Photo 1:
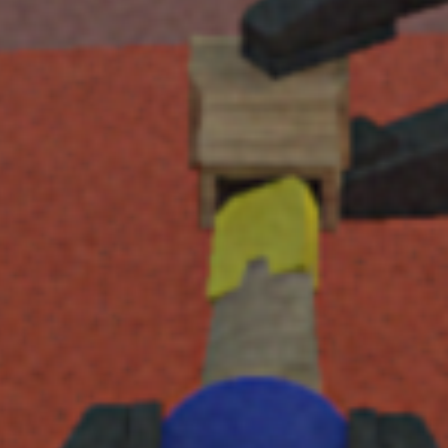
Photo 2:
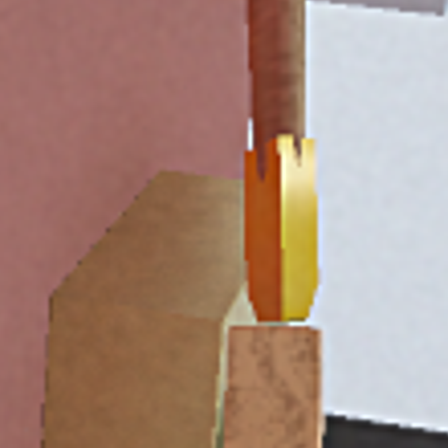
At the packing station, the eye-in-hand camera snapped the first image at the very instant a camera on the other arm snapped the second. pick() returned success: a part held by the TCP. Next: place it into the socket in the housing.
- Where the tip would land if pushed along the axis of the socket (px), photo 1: (268, 194)
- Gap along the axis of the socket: 0 mm
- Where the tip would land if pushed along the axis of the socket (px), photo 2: (282, 326)
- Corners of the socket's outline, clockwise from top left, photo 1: (214, 175), (323, 176), (322, 220), (214, 218)
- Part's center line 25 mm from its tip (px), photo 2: (275, 17)
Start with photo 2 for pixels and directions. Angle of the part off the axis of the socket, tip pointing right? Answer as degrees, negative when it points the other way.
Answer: 3
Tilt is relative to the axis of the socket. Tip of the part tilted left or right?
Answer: Right
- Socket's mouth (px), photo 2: (278, 326)
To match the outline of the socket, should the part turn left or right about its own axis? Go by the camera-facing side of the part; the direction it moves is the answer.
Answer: Left
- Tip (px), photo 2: (282, 322)
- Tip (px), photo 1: (268, 196)
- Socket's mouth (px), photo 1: (268, 198)
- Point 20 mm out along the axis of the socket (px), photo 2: (284, 78)
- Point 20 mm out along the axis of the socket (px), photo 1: (268, 332)
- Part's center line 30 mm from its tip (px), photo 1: (255, 432)
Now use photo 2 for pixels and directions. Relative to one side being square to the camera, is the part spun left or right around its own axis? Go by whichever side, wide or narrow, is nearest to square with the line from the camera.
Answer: Right
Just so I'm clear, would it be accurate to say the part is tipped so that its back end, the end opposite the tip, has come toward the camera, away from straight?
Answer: No
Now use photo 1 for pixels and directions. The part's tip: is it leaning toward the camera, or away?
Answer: toward
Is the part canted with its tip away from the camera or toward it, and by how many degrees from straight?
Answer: Tip toward the camera, 3°
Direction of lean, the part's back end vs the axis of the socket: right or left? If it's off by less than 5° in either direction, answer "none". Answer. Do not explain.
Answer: none
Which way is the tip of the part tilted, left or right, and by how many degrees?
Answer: Right, 2 degrees
